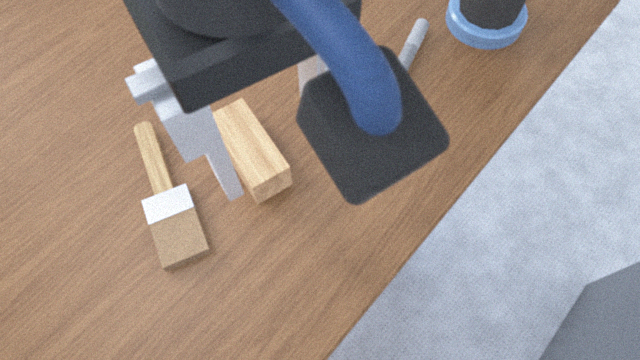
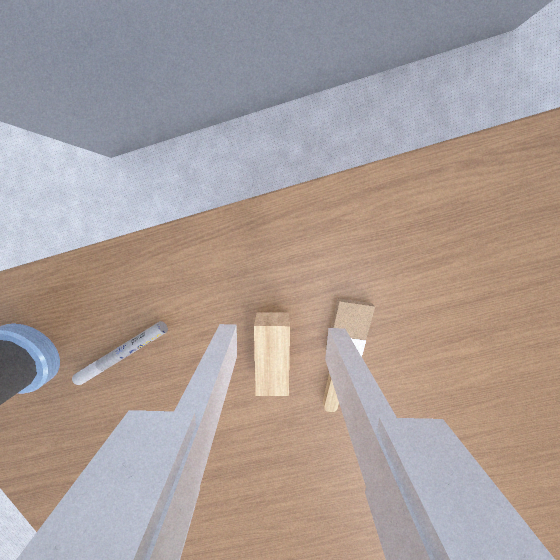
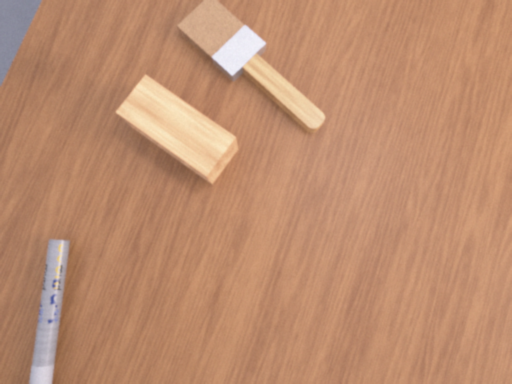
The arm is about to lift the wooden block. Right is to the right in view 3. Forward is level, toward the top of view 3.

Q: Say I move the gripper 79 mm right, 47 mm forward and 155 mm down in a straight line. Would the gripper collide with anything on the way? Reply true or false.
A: true
